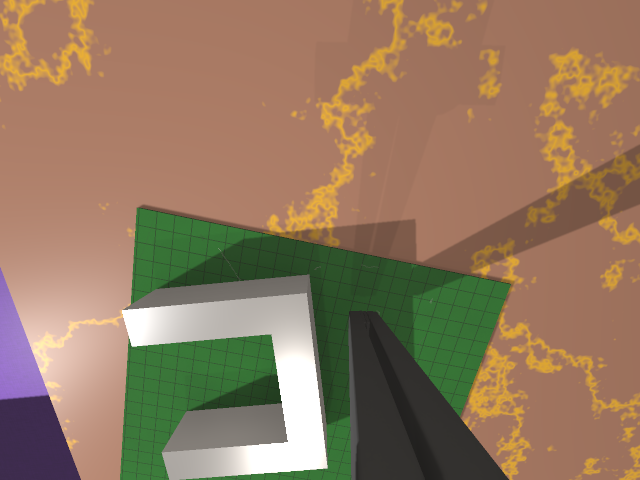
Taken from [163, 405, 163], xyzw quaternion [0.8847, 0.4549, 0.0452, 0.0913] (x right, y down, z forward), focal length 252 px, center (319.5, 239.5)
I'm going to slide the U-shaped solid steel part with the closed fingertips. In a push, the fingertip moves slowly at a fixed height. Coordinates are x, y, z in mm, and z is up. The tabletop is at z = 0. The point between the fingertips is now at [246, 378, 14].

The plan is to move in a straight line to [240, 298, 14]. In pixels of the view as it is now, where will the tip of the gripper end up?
[259, 375]

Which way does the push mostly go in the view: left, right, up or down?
left

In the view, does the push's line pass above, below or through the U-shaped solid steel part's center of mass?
Through it

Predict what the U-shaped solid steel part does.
It slides along with almost no turn.
